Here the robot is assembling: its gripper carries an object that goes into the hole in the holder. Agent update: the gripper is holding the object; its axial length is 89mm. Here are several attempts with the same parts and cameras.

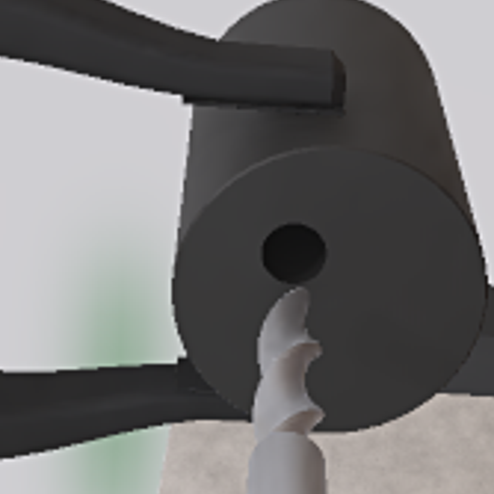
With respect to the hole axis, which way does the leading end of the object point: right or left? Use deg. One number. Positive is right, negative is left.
1
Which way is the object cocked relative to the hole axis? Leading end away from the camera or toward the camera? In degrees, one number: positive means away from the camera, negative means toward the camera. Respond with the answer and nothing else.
8
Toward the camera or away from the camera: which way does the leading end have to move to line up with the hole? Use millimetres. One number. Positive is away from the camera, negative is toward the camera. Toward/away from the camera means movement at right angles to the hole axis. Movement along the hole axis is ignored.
-6.7
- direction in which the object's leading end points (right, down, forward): [0.00, -0.51, 0.86]

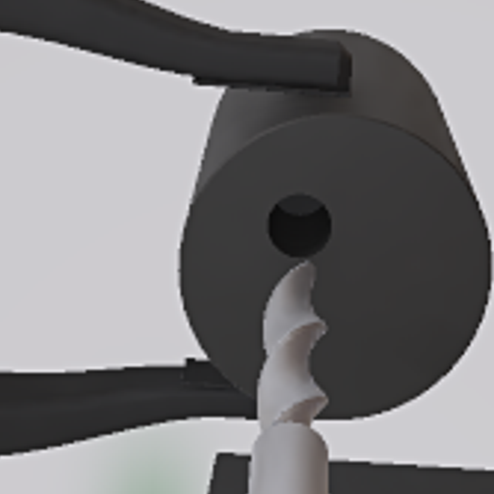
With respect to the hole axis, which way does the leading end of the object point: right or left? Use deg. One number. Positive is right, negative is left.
1
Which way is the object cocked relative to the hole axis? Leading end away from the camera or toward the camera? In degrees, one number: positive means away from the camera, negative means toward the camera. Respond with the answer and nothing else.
-3
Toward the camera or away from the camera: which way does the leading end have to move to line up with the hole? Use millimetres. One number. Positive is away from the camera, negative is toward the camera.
-6.4
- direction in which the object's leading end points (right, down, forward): [0.01, -0.56, 0.83]

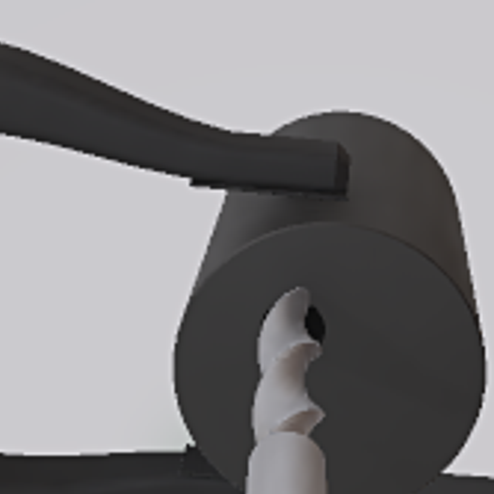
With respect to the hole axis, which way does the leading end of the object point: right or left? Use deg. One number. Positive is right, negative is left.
-3
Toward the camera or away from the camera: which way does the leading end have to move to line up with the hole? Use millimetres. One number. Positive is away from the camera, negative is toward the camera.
2.7
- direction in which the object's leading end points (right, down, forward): [0.00, -0.51, 0.86]

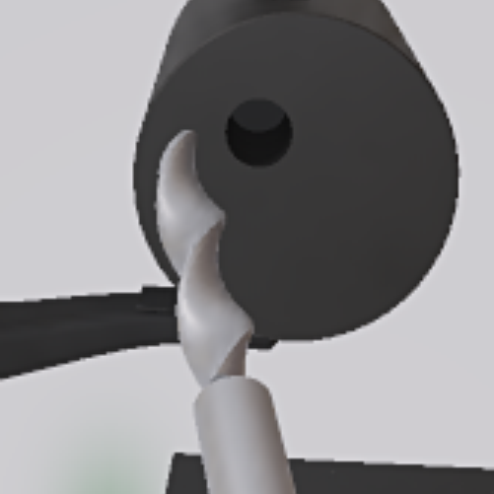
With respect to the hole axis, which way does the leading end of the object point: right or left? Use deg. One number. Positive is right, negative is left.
-8
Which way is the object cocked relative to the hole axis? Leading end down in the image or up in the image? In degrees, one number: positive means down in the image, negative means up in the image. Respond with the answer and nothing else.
-18
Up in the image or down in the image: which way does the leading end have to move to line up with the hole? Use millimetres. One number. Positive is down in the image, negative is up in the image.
-0.3
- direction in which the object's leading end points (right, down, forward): [-0.18, -0.74, 0.65]
